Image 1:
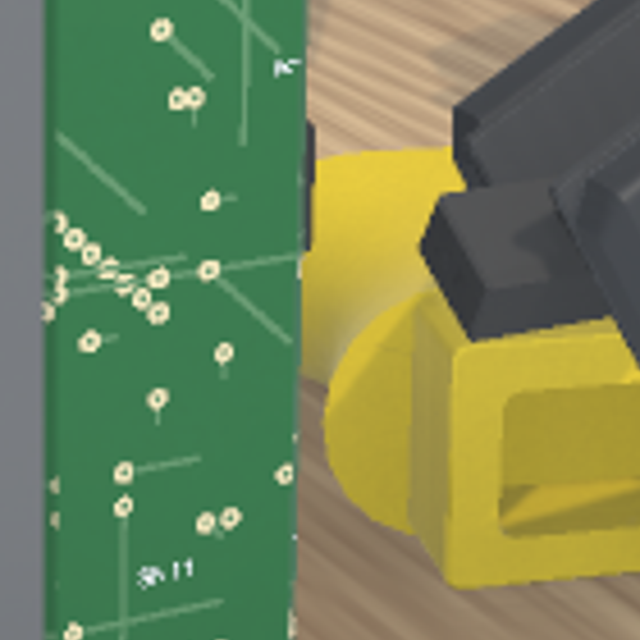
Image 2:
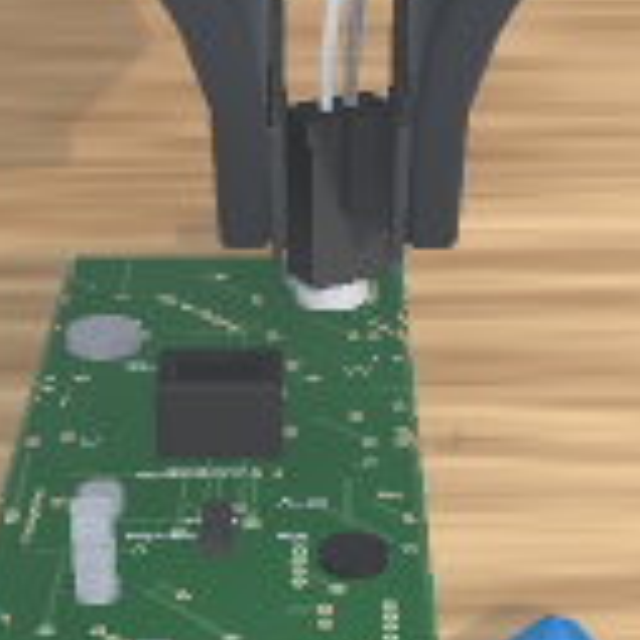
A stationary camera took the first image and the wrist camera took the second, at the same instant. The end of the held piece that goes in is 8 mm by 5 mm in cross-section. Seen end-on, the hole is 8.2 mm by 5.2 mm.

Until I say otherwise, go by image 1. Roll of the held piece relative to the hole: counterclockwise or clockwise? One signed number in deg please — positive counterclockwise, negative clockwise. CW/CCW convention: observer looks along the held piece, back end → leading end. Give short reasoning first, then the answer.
Across its leading end, its midline runs from (424, 221) to (478, 317)
Matched to the hole, that would run from (419, 249) to (484, 289)
So it's rolled about 30° counterclockwise
Final answer: +30
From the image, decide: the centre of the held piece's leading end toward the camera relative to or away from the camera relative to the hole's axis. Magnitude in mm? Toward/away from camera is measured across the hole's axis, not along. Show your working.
Image 1: leading end at (451, 269), hole at (275, 160)
Image 2: leading end at (338, 275), hole at (219, 366)
Let g be the gap along the axis, d the offset away from image 1's camera, and s the offset downward in image 1
s ≈ 8.4 mm
In image 1 it looks 9.8 mm out along the axis: 0.9 g - 0.44 d + 0.01 s = 9.8
In image 2 it looks 11.1 mm across the axis (right is positive): -0.91 d + 0.42 s = 11.1
Solving: g = 6.7 mm, d = -8.3 mm
Final answer: toward, 8.3 mm
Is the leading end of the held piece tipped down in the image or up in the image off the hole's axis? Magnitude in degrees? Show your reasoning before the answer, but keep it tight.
Leading end at (451, 269)
10 mm back along its center line: (587, 245)
If it were straight, that would be at (587, 245)
The difference has a component of 0.0 px down in the image
At about 15.77 px/mm, that's 0.0 / 15.77 = 0.0 mm
Its back end leans asin(0.0 / 10) = 0° that way
Final answer: 0°
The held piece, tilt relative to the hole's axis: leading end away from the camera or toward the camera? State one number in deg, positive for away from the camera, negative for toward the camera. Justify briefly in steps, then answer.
Leading end at (451, 269)
10 mm back along its center line: (587, 245)
If it were straight, that would be at (587, 245)
The difference has a component of 0.0 px away from the camera
At about 8.13 px/mm, that's 0.0 / 8.13 = 0.0 mm
Its back end leans asin(0.0 / 10) = 0° that way
Final answer: 0
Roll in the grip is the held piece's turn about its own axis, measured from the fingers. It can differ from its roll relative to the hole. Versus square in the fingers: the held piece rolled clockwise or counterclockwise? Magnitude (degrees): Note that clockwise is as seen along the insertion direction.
counterclockwise, 30°
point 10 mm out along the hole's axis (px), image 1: (413, 140)
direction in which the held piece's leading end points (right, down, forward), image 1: [-0.84, 0.11, -0.53]
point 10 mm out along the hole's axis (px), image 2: (215, 261)
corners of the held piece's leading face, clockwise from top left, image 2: (286, 275), (361, 258), (389, 276), (313, 293)
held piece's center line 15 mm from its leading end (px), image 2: (338, 112)
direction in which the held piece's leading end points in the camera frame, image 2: [-0.01, 0.85, 0.52]
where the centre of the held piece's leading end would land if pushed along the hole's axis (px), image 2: (338, 344)
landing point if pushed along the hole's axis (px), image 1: (355, 285)
